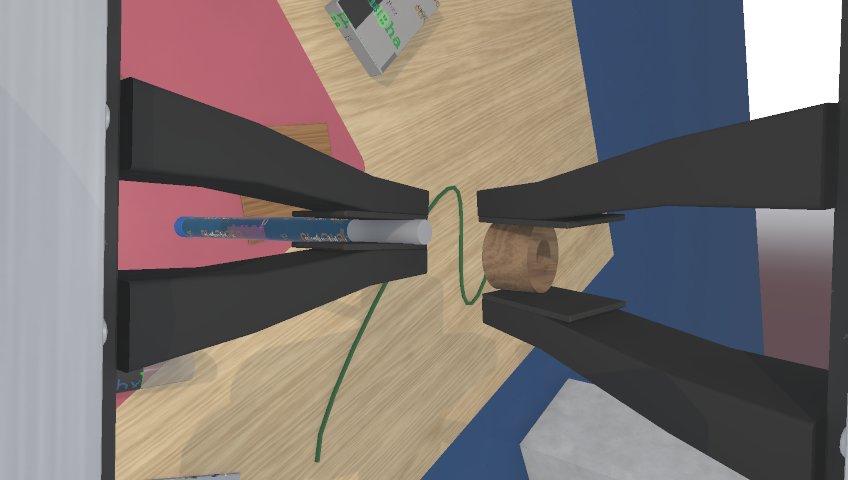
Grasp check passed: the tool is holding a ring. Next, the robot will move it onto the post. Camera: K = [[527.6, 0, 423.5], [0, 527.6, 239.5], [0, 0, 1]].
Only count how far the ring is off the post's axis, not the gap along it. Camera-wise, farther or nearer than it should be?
Farther
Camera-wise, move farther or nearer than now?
Nearer
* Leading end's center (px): [499, 253]
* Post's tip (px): [424, 232]
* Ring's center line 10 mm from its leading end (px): [529, 255]
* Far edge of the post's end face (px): [432, 232]
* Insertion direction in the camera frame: [-0.80, -0.03, 0.60]
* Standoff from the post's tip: 13.5 mm
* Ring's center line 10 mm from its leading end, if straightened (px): [529, 255]
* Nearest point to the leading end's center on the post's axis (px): [464, 233]
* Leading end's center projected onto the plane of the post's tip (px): [462, 252]
